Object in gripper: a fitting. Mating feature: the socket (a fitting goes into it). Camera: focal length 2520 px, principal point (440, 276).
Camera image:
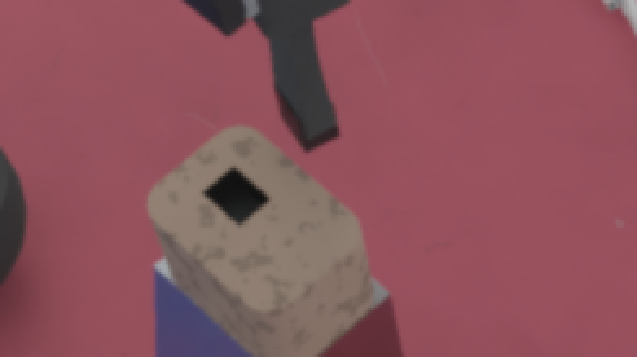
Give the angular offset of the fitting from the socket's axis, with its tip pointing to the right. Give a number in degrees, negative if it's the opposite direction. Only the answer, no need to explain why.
-1
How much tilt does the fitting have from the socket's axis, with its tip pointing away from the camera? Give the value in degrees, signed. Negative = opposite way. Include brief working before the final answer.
If it were straight, the fitting would be seen about 34° from end-on
It's seen about 37° from end-on
Its back end leans 37 - 34 = 3° further from the camera, so its tip points nearer to the camera
So: -3
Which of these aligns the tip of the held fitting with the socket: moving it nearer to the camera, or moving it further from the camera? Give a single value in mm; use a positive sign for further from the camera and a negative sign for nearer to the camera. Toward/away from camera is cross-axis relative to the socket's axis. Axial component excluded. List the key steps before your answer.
Tip at (310, 128), socket at (236, 195)
Gap along the axis ≈ 1.0 mm
Pushed straight in, it lands at (311, 131)
Its miss has a component of 42.7 px further from the camera
Scale that way ≈ 5.19 px/mm
Offset = 42.7 / 5.19 = 8.2 mm
So: -8.2
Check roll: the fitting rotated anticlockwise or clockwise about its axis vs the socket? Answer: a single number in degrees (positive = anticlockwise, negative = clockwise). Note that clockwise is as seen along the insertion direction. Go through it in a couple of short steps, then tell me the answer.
Across its tip, its midline runs from (294, 136) to (327, 120)
Matched to the socket, that would run from (296, 139) to (324, 117)
So it's rolled about 14° clockwise
So: -14
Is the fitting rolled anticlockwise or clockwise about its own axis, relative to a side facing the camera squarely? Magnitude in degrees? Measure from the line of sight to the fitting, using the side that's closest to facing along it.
18° anticlockwise
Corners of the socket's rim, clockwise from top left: (201, 192), (233, 165), (271, 199), (239, 226)
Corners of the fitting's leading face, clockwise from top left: (282, 119), (315, 103), (339, 137), (305, 153)
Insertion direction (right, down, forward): [0.08, 0.49, 0.87]
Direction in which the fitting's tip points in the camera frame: [0.09, 0.54, 0.83]
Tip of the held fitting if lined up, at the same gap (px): (235, 192)
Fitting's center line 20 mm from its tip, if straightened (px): (294, 58)
